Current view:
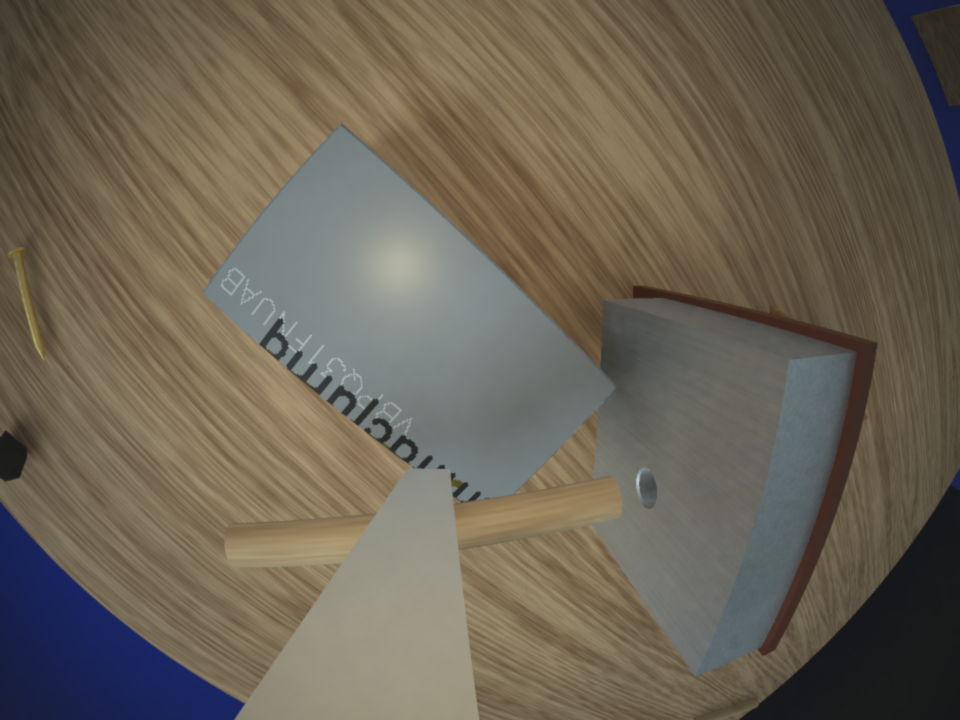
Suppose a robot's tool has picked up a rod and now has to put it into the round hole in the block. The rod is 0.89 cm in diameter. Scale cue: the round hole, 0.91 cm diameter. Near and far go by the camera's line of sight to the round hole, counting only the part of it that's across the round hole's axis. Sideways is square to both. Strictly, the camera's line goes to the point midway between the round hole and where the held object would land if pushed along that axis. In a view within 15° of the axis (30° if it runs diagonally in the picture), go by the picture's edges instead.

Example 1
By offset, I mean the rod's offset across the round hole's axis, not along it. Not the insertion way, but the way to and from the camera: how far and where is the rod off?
12.3 mm too close to the camera
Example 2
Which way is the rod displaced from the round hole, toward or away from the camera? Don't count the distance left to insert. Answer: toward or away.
toward
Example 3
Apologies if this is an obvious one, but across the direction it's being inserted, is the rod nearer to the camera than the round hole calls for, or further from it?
nearer
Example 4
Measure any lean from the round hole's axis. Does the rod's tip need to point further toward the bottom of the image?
Yes
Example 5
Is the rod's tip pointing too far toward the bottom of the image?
No
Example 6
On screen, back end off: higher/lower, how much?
Lower, 2°
